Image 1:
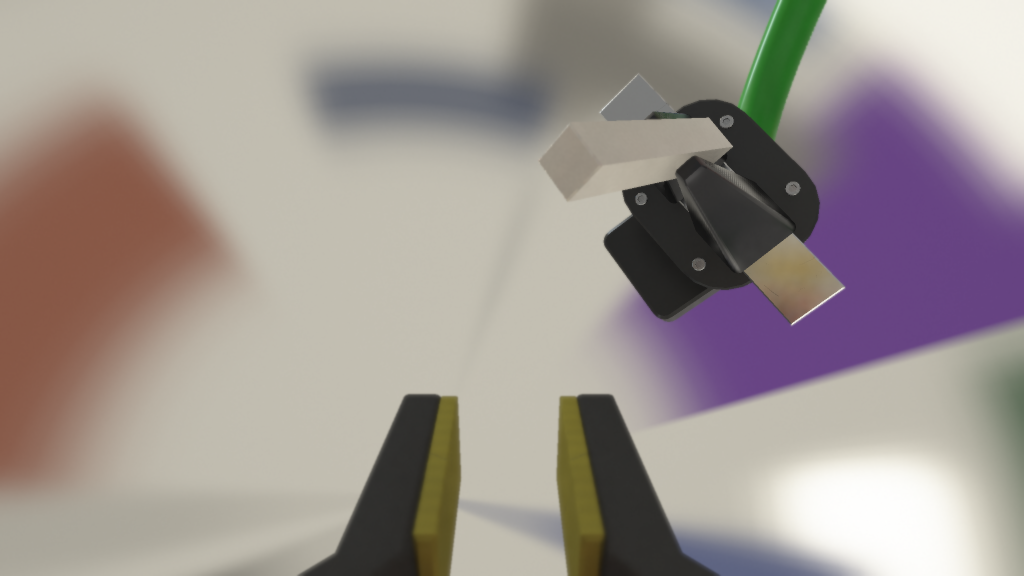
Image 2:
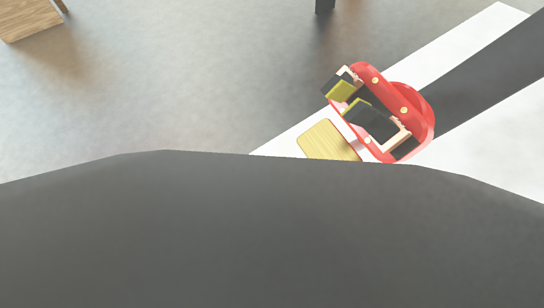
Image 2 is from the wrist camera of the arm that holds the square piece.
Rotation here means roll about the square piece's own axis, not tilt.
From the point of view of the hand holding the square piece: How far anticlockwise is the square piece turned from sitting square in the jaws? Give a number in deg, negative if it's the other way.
4
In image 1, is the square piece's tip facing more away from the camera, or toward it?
Toward
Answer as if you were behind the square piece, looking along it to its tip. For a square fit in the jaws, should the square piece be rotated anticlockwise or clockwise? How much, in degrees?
4 deg clockwise
